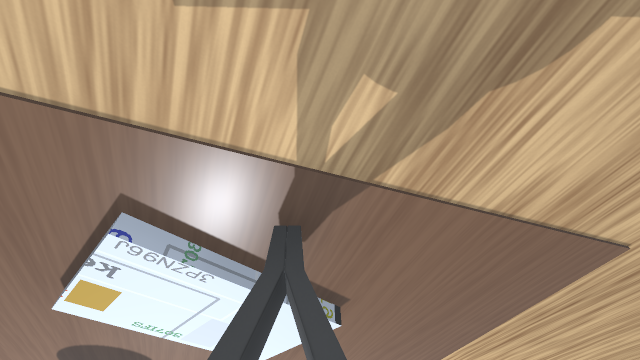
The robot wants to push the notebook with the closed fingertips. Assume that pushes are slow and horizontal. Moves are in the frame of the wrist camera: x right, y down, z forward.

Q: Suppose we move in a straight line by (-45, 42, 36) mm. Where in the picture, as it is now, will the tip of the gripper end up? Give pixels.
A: (219, 298)

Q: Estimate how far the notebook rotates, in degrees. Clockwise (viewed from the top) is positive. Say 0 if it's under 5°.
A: 0
